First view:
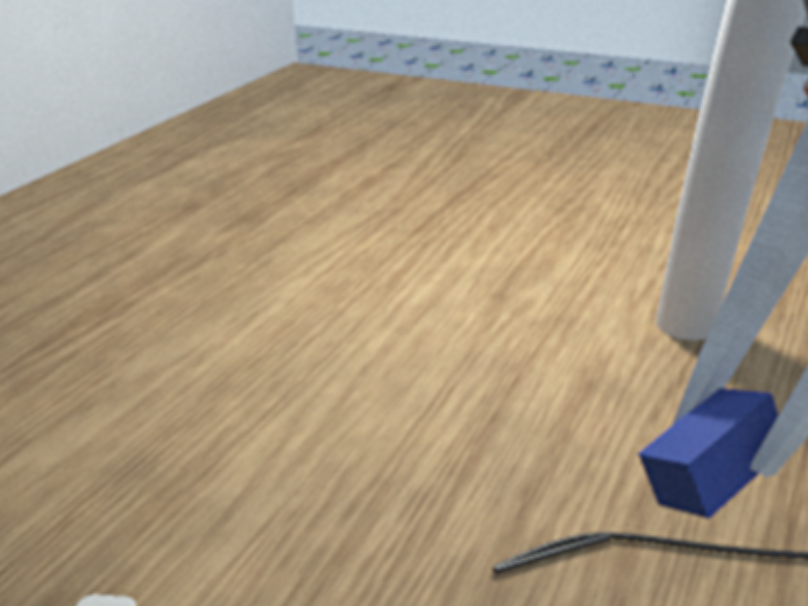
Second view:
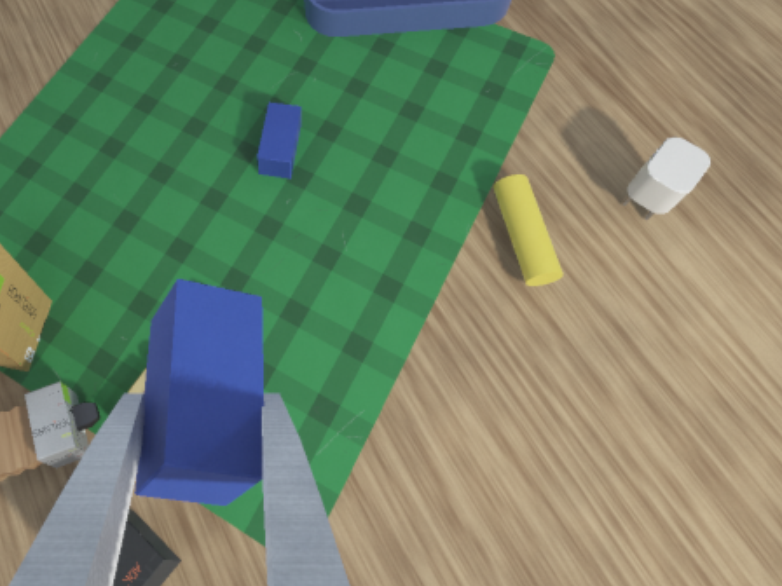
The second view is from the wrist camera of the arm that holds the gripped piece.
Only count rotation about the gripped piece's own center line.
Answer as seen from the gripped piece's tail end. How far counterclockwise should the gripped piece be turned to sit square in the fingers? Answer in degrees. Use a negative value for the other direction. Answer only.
+22.0
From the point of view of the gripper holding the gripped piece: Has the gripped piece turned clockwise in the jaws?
Yes
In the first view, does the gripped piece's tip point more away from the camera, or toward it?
Toward
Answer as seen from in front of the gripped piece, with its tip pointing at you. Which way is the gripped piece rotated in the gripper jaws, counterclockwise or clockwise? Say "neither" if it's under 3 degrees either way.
Counterclockwise
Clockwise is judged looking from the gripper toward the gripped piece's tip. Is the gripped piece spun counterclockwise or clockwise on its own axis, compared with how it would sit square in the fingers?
Clockwise
